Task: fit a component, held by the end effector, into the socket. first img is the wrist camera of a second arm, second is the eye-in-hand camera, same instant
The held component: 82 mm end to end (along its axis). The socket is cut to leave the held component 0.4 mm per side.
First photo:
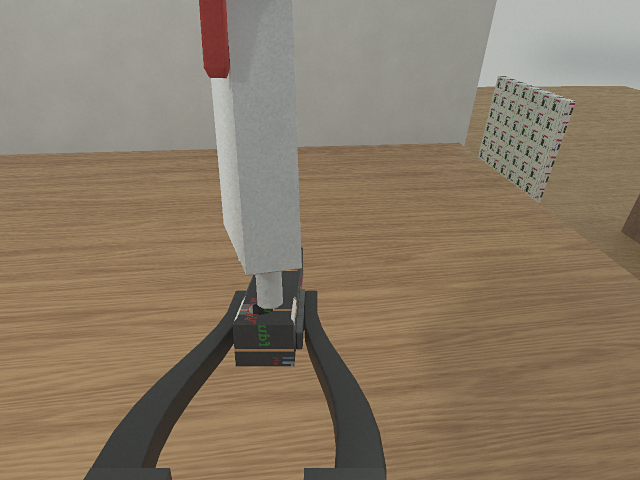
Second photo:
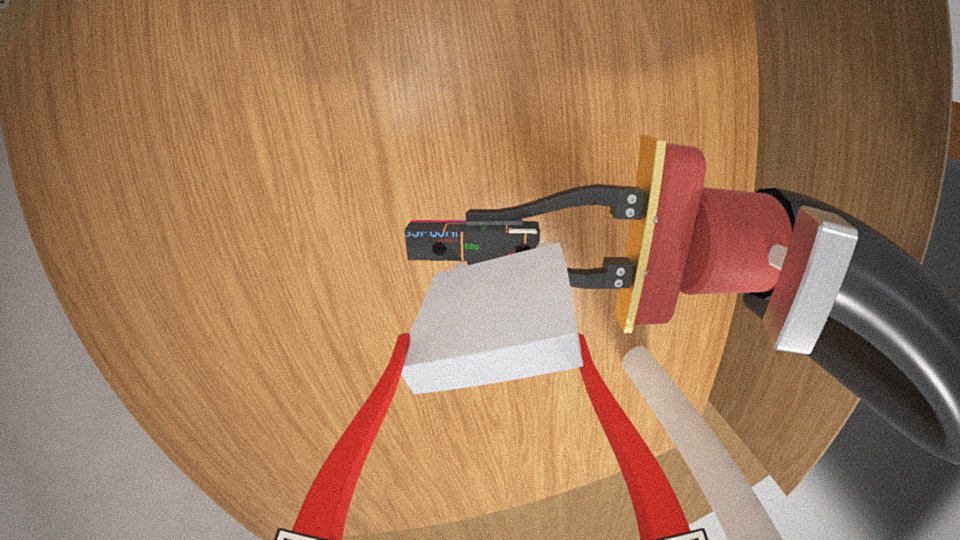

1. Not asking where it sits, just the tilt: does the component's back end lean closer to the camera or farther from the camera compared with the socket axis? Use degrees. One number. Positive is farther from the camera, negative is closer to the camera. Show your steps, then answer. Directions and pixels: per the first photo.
If it were straight, the component would be seen about 67° from end-on
It's seen about 70° from end-on
Its back end leans 70 - 67 = 3° farther from the camera, so its tip points closer to the camera
=> 3
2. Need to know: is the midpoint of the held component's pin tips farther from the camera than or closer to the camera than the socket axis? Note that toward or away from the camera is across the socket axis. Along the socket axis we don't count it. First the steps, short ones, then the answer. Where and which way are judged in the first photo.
The first photo: tip at (257, 279), socket at (269, 280)
The second photo: tip at (501, 259), socket at (480, 249)
Let g be the gap along the axis, d the offset away from the first photo's camera, and s the offset to the right in the first photo
s ≈ -4.5 mm
In the first photo it looks 0.7 mm out along the axis: 0.92 g + 0.4 d + 0.01 s = 0.7
In the second photo it looks 11.8 mm across the axis (right is positive): -0.95 d - 0.31 s = 11.8
Solving: g = 5.6 mm, d = -11.0 mm
=> closer
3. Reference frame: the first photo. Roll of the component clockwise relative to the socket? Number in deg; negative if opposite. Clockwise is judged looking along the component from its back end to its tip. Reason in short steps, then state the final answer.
Across its tip, its midline runs from (247, 280) to (267, 277)
Matched to the socket, that would run from (247, 279) to (267, 279)
So it's rolled about 18° counterclockwise
=> -18
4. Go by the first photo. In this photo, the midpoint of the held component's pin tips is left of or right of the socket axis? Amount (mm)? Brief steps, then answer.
Tip at (257, 279), socket at (269, 280)
Gap along the axis ≈ 5.6 mm
Pushed straight in, it lands at (258, 293)
Its miss has a component of 12.3 px left
Scale that way ≈ 2.73 px/mm
Offset = 12.3 / 2.73 = 4.5 mm
=> 4.5 mm left
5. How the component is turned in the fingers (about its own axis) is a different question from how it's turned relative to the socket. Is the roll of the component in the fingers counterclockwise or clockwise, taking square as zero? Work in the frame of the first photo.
counterclockwise
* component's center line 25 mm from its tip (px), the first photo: (252, 209)
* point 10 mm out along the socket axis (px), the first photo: (268, 256)
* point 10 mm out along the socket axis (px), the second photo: (479, 257)
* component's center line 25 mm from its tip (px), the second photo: (498, 283)
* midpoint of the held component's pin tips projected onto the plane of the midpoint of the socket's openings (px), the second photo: (501, 254)
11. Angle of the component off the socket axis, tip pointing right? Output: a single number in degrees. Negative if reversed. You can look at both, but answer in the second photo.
2
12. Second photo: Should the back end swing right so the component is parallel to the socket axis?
yes
